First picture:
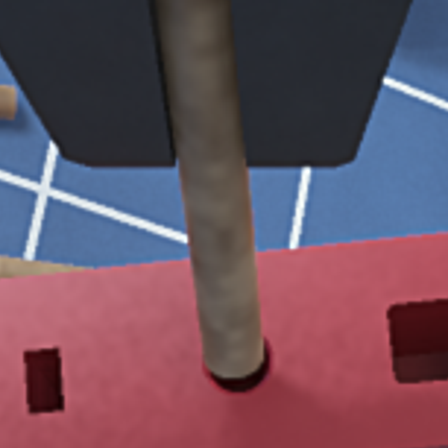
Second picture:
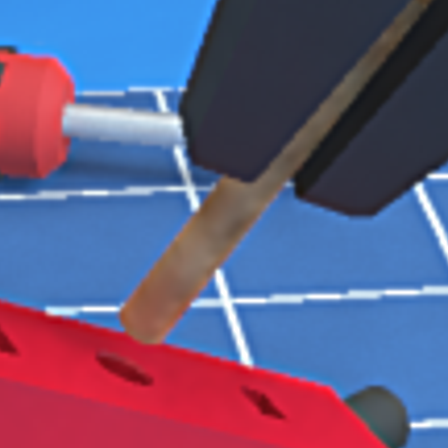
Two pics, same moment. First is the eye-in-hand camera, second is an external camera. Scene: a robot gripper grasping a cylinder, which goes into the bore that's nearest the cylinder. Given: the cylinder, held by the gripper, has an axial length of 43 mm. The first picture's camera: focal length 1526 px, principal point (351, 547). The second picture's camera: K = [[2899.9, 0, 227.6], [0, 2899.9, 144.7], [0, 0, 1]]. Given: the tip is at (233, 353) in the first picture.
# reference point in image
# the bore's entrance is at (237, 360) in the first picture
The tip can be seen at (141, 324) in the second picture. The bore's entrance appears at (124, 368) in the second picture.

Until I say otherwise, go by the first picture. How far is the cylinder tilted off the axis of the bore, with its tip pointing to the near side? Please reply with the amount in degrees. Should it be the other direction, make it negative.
20

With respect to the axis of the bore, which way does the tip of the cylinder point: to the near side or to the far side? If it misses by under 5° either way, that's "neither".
Near side

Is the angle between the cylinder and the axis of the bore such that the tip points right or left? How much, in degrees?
Left, 7°

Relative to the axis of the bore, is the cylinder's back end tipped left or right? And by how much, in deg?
Right, 7°

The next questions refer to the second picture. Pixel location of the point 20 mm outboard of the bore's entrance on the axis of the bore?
(221, 172)

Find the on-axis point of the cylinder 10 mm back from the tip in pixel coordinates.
(198, 251)

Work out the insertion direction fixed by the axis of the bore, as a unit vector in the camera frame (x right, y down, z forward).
[-0.43, 0.87, 0.23]

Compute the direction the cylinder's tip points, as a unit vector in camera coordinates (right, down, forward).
[-0.51, 0.67, 0.53]

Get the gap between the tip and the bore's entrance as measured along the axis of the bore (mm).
4.2 mm

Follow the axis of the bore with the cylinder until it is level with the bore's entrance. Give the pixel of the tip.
(121, 364)

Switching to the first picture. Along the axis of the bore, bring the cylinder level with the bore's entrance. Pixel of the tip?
(238, 368)

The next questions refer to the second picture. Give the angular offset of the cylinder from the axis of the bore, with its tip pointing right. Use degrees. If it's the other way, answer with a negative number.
-9
